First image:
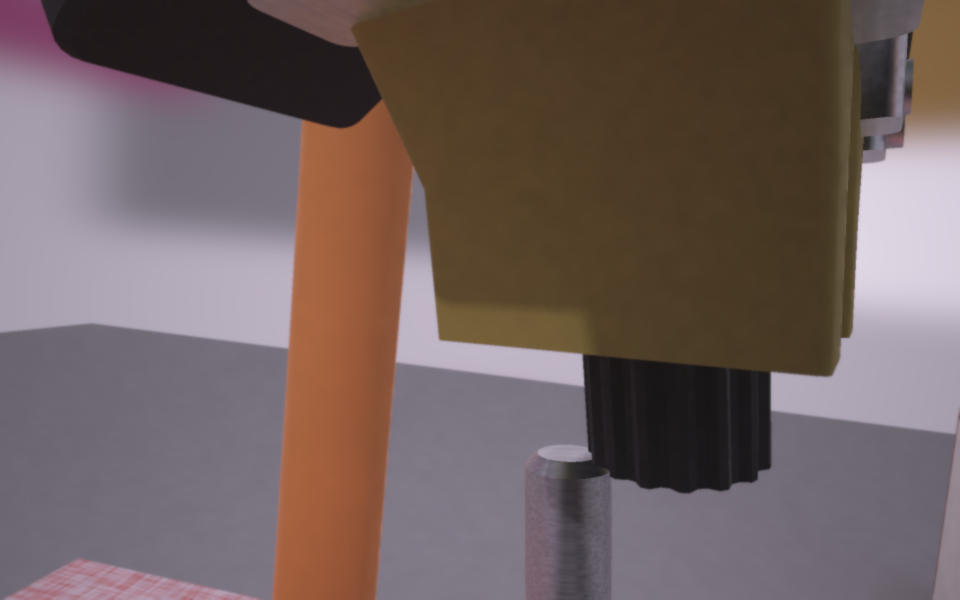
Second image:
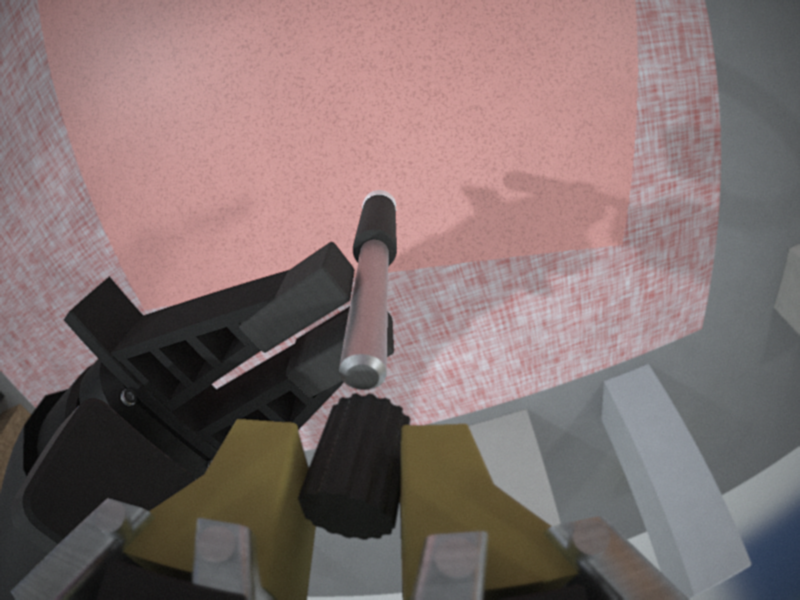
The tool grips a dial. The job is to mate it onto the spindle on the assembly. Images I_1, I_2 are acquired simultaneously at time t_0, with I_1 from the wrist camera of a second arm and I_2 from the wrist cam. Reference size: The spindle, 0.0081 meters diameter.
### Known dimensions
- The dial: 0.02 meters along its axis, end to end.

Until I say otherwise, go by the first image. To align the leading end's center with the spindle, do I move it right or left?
Left
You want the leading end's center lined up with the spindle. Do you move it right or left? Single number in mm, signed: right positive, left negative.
-9.5
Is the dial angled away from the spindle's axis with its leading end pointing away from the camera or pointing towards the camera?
Away
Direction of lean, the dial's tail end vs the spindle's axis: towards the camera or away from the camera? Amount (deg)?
9° towards
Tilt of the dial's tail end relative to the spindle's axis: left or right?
Left
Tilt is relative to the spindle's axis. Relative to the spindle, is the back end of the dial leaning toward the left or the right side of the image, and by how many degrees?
Toward the left side, 3 degrees
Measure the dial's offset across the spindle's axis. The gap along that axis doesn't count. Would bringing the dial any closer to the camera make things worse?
Yes
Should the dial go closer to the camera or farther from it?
Farther
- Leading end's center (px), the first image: [676, 451]
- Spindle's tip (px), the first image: [567, 452]
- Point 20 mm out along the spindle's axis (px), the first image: [567, 240]
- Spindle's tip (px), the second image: [362, 377]
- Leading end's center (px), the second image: [370, 422]
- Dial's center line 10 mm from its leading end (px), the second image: [358, 466]
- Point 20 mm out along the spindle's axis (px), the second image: [354, 477]
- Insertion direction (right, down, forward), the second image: [-0.02, -0.50, 0.87]
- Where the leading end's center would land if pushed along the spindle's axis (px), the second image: [371, 417]
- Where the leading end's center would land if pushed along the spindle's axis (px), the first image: [676, 466]
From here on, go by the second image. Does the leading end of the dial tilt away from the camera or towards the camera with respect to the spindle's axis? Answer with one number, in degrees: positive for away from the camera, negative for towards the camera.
-1
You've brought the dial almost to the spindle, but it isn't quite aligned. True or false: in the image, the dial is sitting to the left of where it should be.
False
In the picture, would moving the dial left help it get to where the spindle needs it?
Yes
